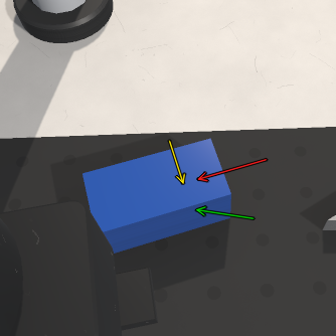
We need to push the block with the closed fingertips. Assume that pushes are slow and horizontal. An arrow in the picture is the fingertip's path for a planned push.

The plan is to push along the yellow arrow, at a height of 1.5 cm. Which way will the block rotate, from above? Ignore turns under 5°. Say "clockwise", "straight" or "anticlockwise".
clockwise
